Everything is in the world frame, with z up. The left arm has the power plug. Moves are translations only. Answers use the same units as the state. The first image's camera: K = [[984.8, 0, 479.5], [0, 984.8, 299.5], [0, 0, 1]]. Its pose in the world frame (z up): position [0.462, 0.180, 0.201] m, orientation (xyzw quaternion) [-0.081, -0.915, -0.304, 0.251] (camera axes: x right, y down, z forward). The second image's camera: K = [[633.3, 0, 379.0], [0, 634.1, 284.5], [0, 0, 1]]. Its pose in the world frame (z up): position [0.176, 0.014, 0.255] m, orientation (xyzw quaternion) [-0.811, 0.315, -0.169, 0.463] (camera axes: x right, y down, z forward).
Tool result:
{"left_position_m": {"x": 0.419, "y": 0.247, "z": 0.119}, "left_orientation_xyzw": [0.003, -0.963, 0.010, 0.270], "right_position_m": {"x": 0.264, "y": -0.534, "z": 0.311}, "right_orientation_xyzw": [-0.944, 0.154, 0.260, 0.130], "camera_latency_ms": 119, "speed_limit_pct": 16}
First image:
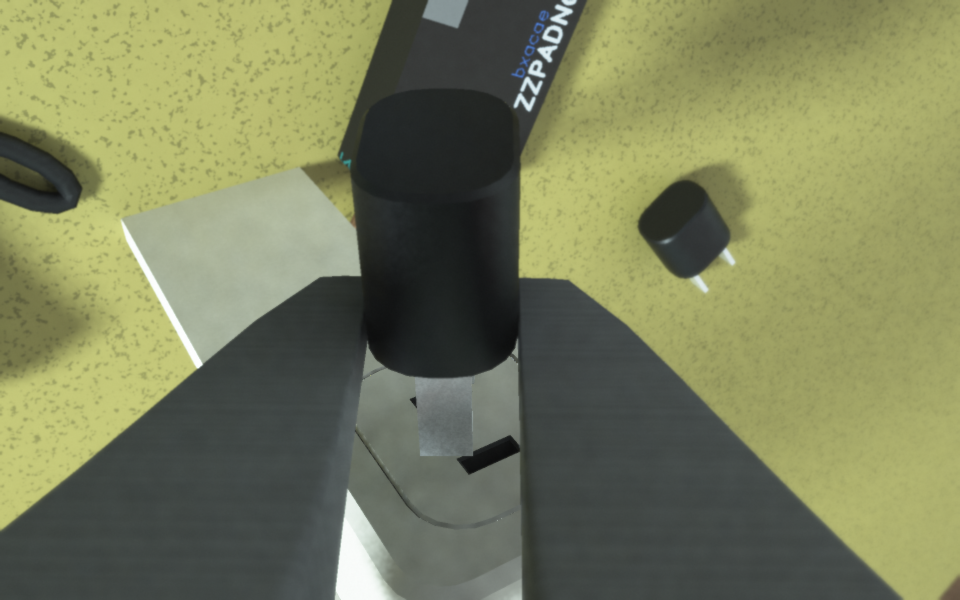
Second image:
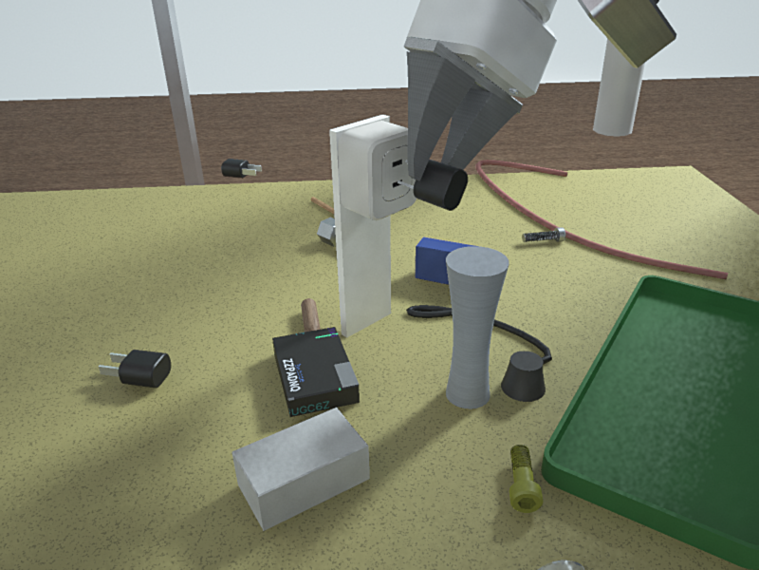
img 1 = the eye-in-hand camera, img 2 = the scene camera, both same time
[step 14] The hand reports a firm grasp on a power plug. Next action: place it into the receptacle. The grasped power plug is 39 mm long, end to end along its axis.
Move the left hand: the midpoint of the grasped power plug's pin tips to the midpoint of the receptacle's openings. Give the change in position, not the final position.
{"x": -0.003, "y": 0.003, "z": -0.001}

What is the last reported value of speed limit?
16%
